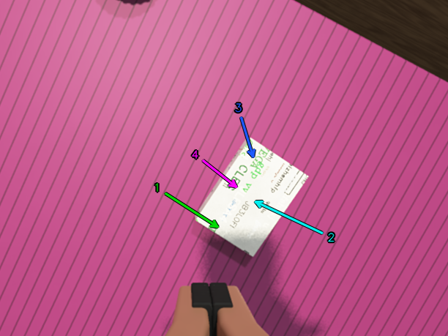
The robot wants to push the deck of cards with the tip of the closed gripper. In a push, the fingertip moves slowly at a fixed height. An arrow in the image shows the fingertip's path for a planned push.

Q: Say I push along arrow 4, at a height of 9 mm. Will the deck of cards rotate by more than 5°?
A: No
